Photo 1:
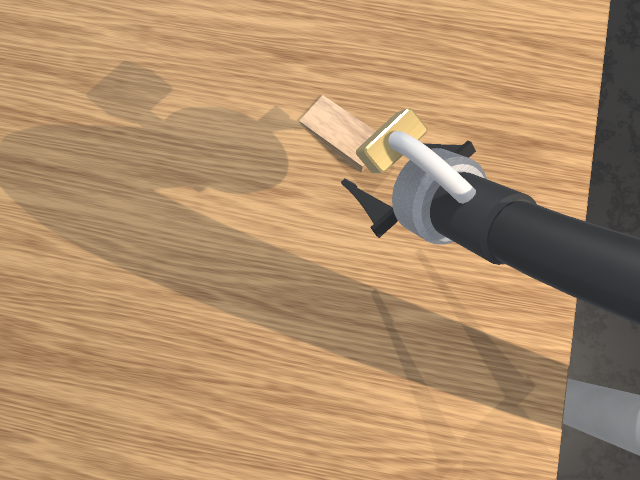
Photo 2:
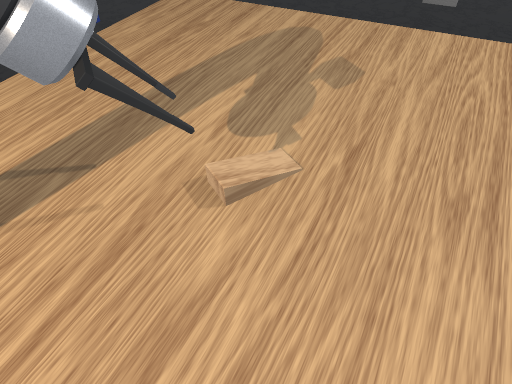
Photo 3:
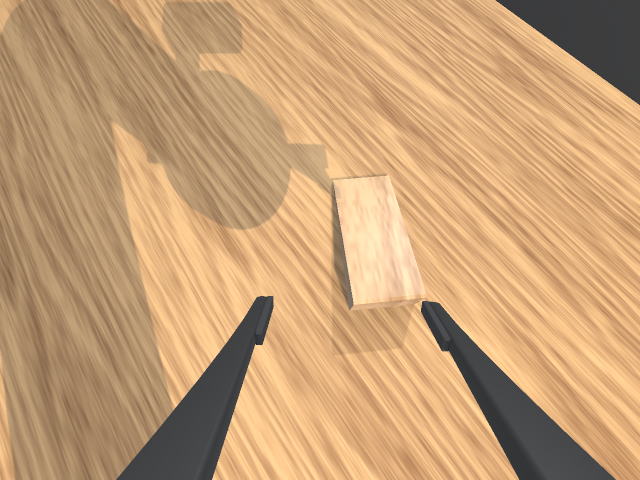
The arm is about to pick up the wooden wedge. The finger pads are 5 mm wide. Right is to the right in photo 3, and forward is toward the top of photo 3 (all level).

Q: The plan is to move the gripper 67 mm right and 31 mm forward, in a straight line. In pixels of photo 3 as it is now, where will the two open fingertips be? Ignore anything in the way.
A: [445, 222] and [579, 226]

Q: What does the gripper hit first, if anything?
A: Nothing
